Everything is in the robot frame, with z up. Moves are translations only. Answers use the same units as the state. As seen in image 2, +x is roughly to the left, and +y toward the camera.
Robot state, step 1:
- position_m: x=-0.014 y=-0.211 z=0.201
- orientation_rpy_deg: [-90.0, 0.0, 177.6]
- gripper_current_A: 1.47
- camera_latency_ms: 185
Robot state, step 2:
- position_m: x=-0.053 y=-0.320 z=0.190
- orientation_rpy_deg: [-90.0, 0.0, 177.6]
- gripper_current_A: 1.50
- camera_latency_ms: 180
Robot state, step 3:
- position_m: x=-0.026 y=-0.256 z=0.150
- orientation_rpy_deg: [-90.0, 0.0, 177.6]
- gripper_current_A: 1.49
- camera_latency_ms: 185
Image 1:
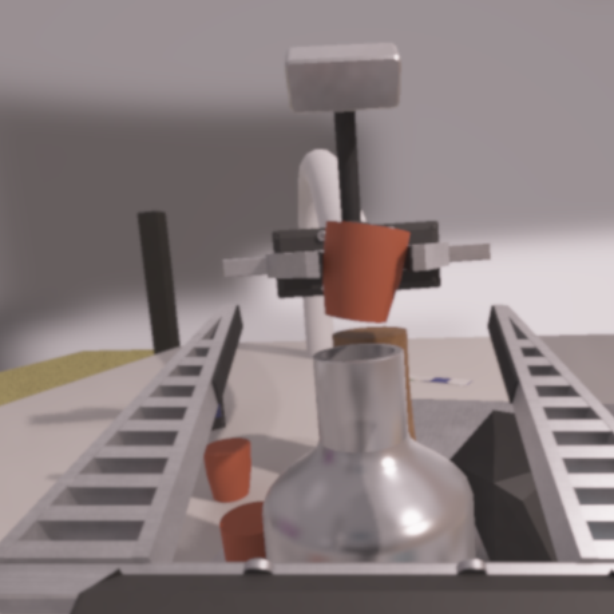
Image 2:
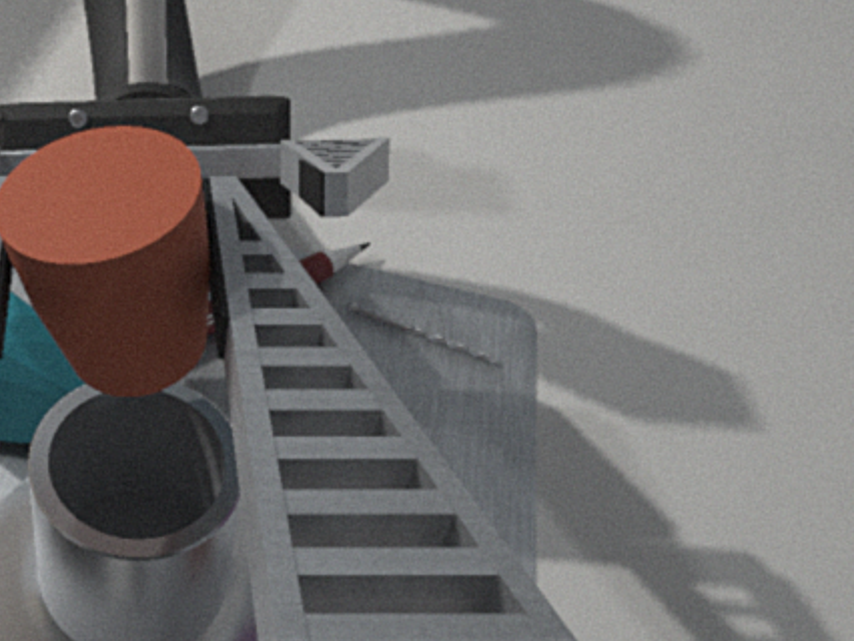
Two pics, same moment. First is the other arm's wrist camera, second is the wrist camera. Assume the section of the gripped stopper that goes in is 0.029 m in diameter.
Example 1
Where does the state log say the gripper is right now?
x=-0.026 y=-0.256 z=0.150
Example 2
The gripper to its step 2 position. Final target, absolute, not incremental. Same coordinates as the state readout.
x=-0.053 y=-0.320 z=0.190
